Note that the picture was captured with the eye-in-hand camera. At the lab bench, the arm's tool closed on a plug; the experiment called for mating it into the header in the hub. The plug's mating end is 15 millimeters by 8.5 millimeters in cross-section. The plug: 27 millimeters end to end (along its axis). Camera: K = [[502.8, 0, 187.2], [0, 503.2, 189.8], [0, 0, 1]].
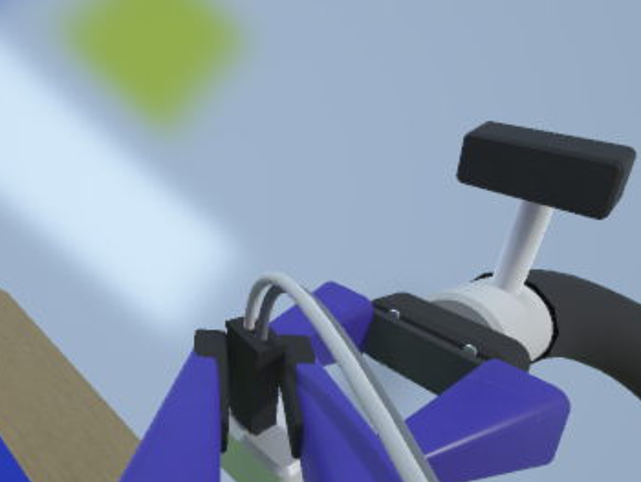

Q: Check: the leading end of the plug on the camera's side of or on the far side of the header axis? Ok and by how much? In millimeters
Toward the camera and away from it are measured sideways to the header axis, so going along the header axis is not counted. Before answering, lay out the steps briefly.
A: Leading end at (248, 412), header at (248, 413)
Gap along the axis ≈ 2.3 mm
Pushed straight in, it lands at (247, 419)
Its miss has a component of 5.1 px towards the camera
Scale that way ≈ 2.43 px/mm
Offset = 5.1 / 2.43 = 2.1 mm
=> 2.1 mm to the camera's side
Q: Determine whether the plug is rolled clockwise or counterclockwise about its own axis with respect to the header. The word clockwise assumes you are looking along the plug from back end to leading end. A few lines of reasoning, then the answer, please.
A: Across its leading end, its midline runs from (235, 417) to (260, 408)
Matched to the header, that would run from (237, 418) to (258, 406)
So it's rolled about 11° clockwise
=> clockwise
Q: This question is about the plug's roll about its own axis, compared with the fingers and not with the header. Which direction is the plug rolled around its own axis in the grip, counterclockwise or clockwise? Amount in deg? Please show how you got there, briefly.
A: Across its leading end, its midline runs from (235, 417) to (260, 408)
Square in the fingers, that would run from (233, 411) to (262, 413)
So it's rolled about 30° counterclockwise
=> 30 degrees counterclockwise
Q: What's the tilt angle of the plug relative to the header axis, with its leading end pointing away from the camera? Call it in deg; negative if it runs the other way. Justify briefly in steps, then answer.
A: If it were straight, the plug would be seen about 50° from end-on
It's seen about 50° from end-on
Its back end leans 50 - 50 = 0°
=> 0
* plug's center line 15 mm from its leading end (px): (251, 368)
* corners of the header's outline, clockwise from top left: (219, 405), (240, 393), (277, 423), (255, 436)
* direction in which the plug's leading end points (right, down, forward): [-0.03, 0.95, 0.30]
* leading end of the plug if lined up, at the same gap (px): (248, 407)
